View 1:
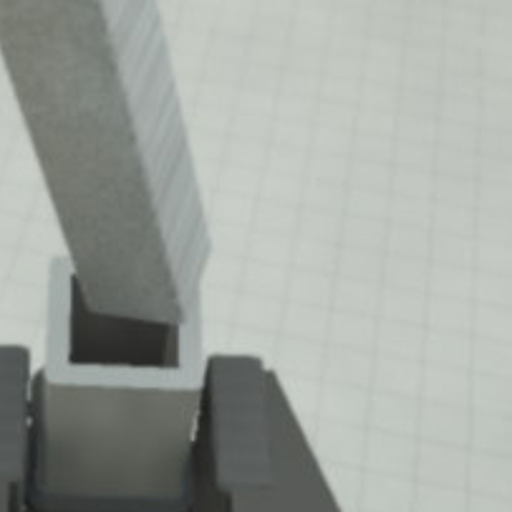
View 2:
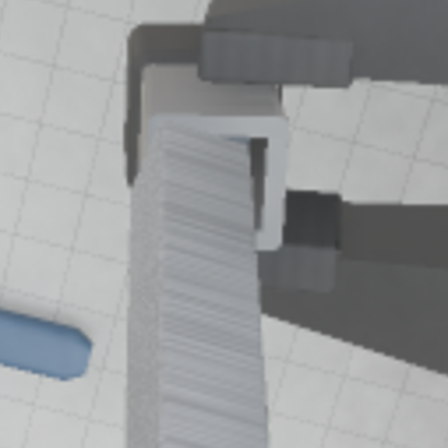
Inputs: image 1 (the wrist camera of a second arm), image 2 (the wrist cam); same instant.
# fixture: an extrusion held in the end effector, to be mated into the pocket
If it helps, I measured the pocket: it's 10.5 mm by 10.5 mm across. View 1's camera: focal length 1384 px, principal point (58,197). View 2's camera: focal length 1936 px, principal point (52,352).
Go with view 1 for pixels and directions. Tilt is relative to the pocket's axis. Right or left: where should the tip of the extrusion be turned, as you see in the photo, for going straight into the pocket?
left

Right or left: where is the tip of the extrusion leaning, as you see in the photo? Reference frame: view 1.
right

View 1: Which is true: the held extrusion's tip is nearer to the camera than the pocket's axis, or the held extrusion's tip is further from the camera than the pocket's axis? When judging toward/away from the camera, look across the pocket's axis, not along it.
further

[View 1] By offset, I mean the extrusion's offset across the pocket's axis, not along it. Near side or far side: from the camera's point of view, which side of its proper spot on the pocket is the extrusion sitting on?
Far side

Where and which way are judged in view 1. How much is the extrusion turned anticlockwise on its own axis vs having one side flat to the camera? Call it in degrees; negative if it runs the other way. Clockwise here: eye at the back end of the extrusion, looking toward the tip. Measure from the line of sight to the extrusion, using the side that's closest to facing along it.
-29

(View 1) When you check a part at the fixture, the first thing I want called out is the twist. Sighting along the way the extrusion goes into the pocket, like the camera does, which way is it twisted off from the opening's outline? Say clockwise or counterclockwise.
clockwise
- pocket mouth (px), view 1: (124,320)
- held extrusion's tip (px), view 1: (149,276)
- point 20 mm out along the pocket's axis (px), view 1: (140,186)
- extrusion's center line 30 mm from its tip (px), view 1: (86,48)
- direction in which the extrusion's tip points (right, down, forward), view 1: [0.22, 0.65, 0.73]
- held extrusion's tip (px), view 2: (189,171)
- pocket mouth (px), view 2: (215,183)
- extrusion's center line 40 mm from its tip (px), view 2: (194,413)
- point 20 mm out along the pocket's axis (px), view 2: (228,247)
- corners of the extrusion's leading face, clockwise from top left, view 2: (160,118), (251,146), (216,222), (128,195)
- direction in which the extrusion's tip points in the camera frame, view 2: [0.04, -0.61, 0.79]
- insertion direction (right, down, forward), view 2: [0.01, -0.39, 0.92]
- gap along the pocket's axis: 3.1 mm
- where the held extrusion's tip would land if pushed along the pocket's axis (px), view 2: (187,162)
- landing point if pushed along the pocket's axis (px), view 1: (147,295)
